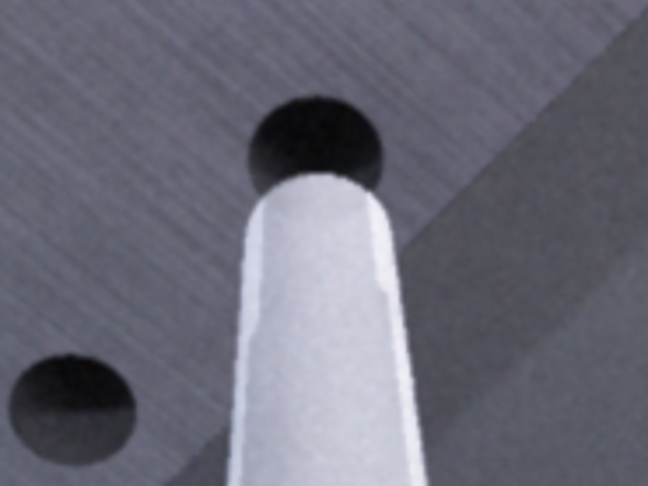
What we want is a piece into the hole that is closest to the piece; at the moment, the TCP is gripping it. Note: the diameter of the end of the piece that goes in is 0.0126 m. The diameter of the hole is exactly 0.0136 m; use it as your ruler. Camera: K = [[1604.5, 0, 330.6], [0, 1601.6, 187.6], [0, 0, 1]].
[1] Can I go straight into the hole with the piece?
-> Yes. It's lined up and straight, so guide it straight in.
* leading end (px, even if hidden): (318, 237)
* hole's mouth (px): (315, 160)
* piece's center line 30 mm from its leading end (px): (323, 407)
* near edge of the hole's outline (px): (313, 95)
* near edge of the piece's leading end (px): (316, 177)
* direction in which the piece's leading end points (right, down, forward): [-0.02, -0.37, 0.93]
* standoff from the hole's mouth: 19.5 mm
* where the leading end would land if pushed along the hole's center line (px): (315, 159)
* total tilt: 0°
